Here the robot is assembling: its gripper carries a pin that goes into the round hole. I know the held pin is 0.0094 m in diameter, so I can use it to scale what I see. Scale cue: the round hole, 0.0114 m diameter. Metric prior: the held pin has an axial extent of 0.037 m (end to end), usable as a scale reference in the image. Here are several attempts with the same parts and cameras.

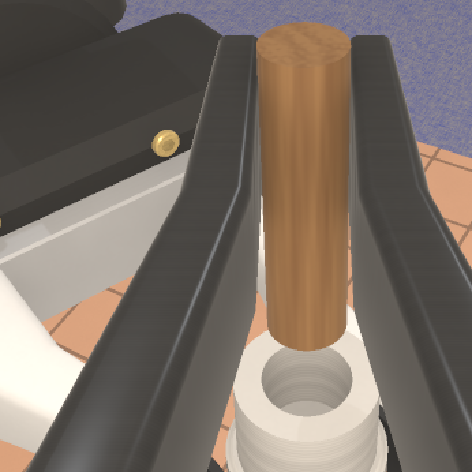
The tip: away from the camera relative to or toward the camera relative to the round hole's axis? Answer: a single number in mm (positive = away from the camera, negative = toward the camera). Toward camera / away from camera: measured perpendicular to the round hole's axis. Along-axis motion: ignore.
-1.6
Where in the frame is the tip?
(307,321)
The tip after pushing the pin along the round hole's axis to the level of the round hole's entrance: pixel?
(307,388)
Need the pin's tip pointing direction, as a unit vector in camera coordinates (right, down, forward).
[0.01, 0.86, 0.52]

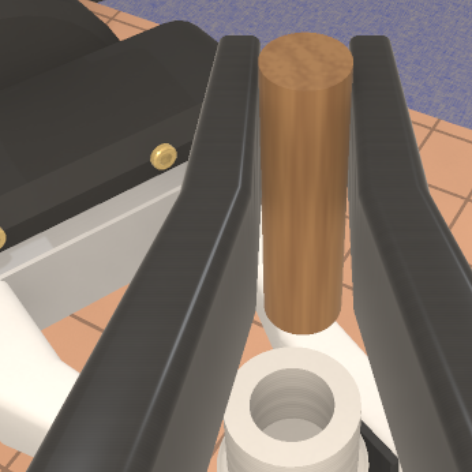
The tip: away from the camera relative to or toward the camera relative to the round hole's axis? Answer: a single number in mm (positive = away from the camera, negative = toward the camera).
-0.4
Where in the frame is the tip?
(302,303)
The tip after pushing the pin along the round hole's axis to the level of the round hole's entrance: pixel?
(302,406)
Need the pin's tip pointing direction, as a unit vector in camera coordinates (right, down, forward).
[-0.01, 0.77, 0.63]

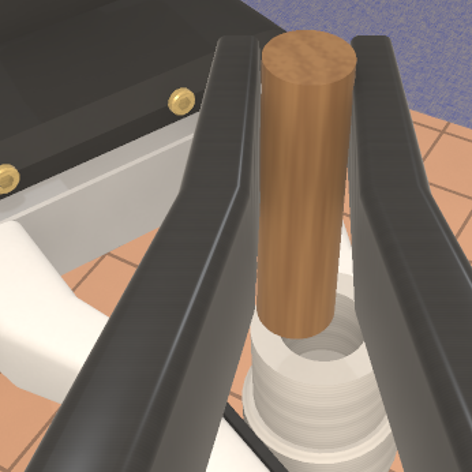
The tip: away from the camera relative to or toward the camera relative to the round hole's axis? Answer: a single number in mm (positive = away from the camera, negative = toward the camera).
-3.9
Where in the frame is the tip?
(295,307)
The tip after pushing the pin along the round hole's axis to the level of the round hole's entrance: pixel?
(295,349)
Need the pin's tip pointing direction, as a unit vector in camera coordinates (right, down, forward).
[-0.04, 0.79, 0.61]

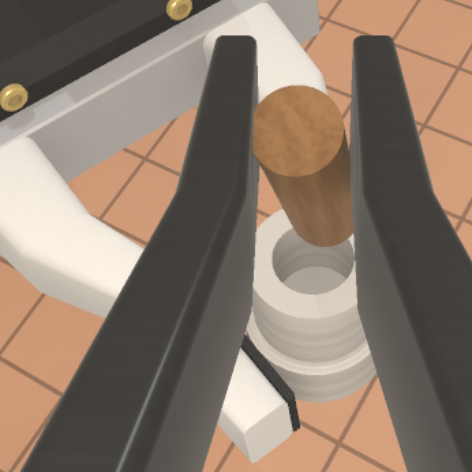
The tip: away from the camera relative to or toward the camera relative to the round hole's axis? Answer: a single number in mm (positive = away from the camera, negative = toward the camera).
0.7
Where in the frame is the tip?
(325,211)
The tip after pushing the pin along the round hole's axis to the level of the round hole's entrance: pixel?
(326,252)
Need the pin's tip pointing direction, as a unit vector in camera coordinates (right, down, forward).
[0.09, 0.33, 0.94]

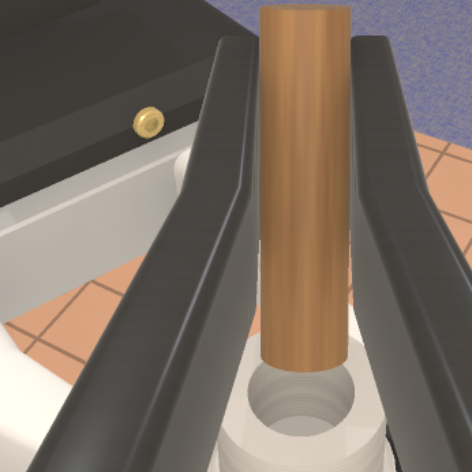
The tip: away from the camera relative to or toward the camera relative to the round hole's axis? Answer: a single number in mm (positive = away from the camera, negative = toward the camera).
2.7
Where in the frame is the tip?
(304,354)
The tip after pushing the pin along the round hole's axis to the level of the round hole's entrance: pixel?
(304,369)
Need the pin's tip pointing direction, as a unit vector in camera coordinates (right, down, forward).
[0.00, 0.99, 0.14]

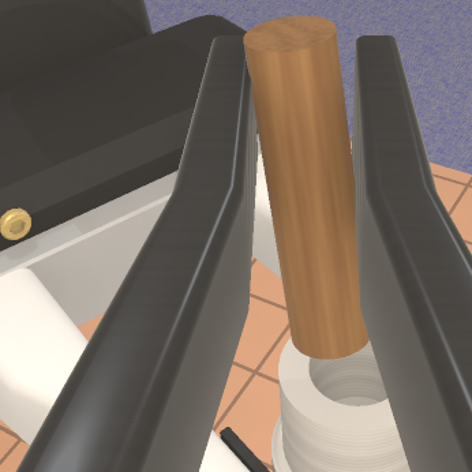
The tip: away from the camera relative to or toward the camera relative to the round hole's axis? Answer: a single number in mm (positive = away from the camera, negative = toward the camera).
0.0
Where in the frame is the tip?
(332,332)
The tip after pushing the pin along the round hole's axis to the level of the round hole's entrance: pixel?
(332,366)
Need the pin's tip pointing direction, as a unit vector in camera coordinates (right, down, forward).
[0.12, 0.90, 0.42]

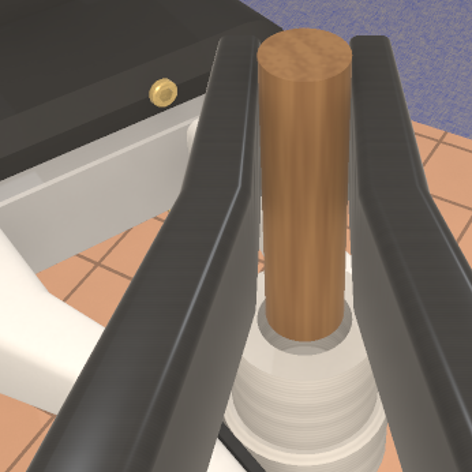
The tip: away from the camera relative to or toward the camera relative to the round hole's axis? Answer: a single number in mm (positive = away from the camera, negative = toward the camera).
0.0
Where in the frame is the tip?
(304,310)
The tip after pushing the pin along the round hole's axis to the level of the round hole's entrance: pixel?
(304,317)
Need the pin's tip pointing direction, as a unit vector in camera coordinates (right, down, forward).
[0.00, 0.81, 0.59]

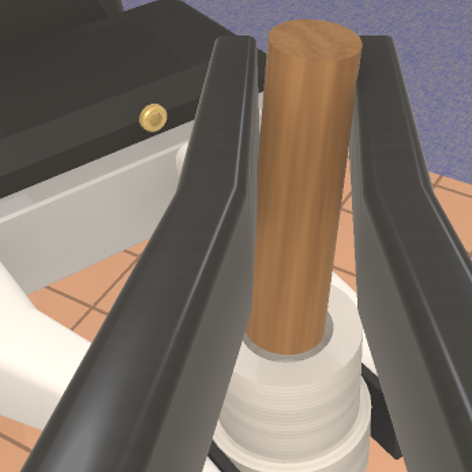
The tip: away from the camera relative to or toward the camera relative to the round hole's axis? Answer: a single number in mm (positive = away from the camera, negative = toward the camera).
-4.3
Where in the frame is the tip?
(284,326)
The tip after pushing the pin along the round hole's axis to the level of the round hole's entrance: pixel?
(284,353)
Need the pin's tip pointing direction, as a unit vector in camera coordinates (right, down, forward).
[-0.09, 0.87, 0.48]
